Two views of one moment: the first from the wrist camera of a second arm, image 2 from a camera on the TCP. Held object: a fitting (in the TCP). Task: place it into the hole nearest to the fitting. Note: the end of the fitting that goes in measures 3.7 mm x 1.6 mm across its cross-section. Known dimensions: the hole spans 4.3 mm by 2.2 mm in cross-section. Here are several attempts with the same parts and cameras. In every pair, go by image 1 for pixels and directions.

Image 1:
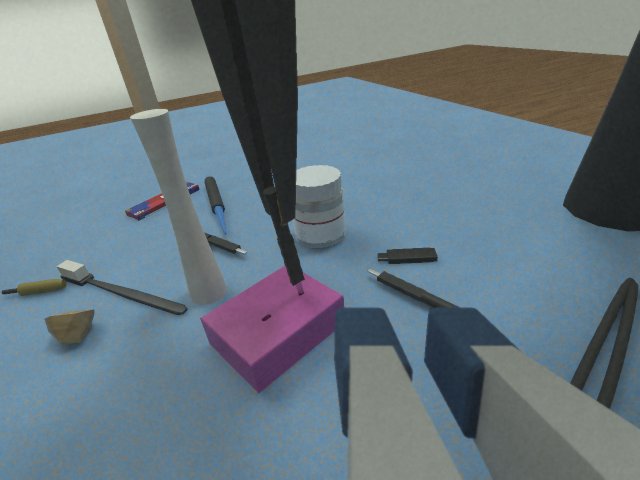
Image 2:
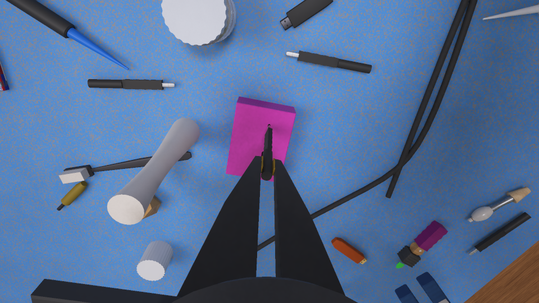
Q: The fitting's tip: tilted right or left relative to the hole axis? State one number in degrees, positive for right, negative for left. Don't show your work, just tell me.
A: 6

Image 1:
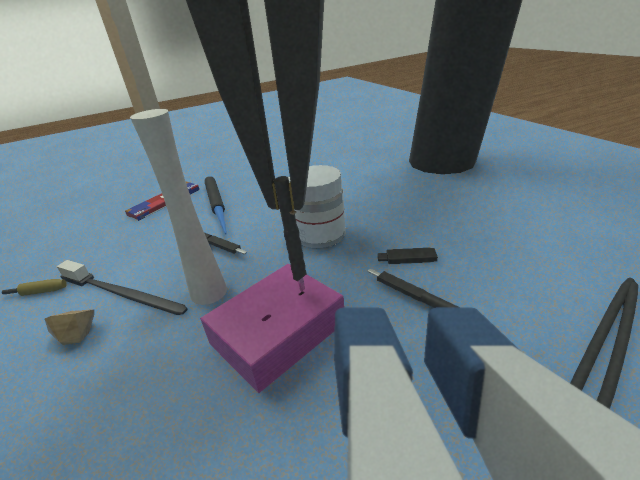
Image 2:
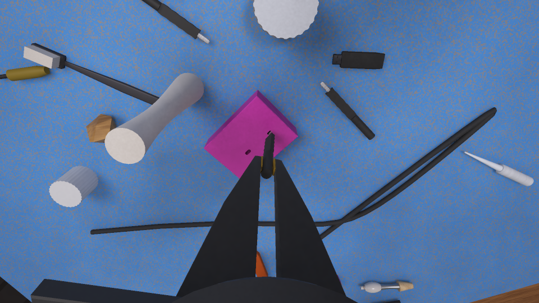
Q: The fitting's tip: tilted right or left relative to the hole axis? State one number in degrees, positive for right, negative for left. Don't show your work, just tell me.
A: 2

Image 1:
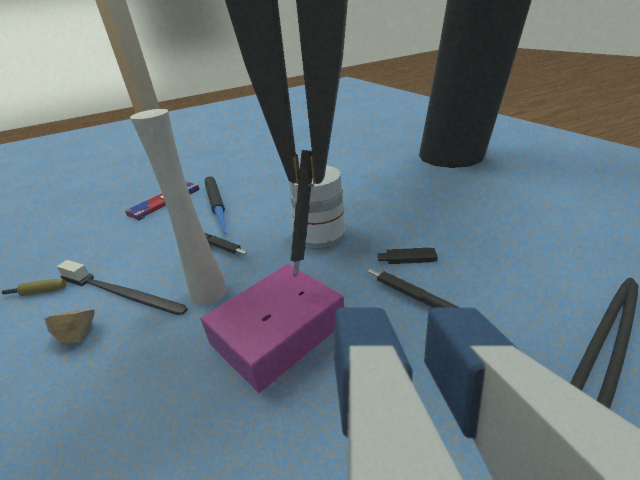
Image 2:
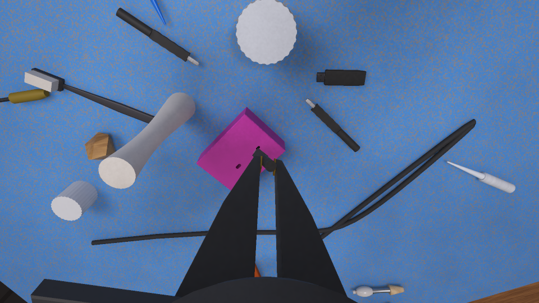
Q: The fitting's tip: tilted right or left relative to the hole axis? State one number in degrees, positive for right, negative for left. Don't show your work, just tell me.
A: -13
